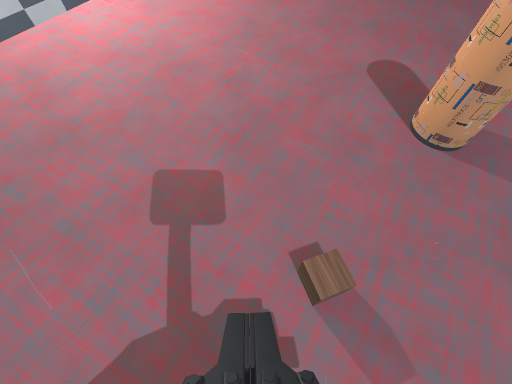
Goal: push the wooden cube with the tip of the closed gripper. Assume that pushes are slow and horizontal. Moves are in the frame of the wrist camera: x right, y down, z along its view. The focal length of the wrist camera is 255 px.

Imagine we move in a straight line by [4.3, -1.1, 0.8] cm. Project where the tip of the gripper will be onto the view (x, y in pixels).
[321, 294]

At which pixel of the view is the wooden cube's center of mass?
[324, 277]

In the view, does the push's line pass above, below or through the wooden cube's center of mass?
Below it

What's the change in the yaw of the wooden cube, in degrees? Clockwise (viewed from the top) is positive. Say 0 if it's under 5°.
-41
